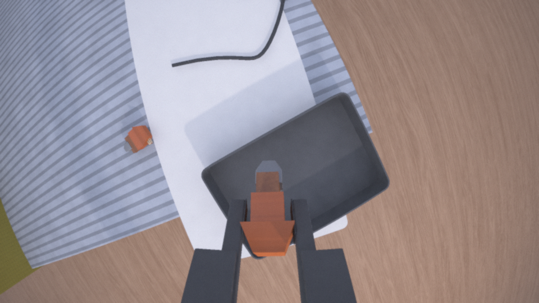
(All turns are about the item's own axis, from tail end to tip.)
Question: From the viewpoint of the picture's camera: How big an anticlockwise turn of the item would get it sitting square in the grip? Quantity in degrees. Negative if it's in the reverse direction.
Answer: -4
